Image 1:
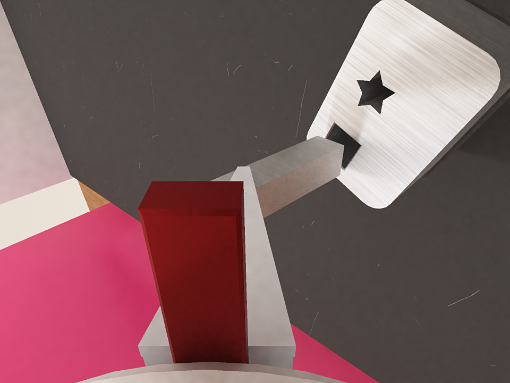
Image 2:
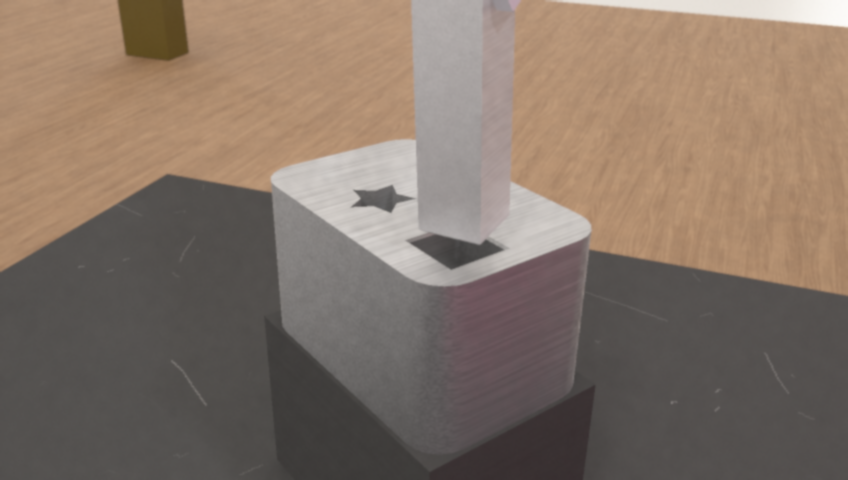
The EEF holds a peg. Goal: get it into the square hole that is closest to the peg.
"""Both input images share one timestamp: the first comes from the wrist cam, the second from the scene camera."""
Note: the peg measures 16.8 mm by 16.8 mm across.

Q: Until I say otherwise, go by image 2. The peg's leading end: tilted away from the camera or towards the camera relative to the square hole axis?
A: Away

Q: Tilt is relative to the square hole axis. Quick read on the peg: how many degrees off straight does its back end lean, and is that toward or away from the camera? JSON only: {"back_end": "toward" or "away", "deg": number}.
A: {"back_end": "toward", "deg": 2}

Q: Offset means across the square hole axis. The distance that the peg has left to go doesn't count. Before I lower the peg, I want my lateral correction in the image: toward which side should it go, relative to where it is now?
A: The left.

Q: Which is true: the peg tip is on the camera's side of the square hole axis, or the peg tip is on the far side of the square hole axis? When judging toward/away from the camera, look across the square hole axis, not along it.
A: Camera's side

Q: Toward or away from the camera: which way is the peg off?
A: Toward the camera

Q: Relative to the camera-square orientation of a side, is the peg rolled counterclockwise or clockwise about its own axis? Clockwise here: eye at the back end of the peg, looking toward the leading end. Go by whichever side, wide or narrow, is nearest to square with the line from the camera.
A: Clockwise

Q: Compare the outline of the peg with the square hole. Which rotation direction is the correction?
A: Clockwise
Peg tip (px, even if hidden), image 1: (329, 154)
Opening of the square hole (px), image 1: (339, 147)
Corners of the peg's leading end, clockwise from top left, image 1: (319, 136), (343, 145), (339, 173), (316, 163)
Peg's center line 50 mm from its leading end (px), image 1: (258, 189)
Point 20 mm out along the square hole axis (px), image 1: (316, 160)
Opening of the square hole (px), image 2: (456, 244)
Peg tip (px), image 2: (464, 224)
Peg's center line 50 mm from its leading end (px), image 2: (464, 22)
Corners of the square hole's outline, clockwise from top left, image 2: (408, 240), (461, 222), (506, 248), (451, 268)
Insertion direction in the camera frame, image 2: [-0.01, 0.89, 0.46]
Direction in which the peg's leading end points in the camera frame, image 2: [0.02, 0.87, 0.48]
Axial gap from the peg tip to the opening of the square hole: 7 mm
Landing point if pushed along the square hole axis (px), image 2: (463, 248)
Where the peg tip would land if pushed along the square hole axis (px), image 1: (336, 150)
